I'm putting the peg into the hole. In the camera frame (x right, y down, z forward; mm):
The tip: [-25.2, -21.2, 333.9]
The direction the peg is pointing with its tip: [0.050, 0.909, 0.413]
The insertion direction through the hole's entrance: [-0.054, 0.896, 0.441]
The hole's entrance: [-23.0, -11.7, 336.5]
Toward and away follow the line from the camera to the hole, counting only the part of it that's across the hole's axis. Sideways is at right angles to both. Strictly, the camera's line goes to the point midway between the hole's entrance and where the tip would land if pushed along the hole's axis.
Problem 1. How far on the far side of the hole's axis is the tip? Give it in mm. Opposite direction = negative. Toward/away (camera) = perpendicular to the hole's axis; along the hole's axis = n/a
2.0
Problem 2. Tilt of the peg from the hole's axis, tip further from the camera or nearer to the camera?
Nearer
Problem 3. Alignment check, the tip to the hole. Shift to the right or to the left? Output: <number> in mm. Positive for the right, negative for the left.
2.7
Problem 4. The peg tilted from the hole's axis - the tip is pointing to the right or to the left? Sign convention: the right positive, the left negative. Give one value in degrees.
5.9
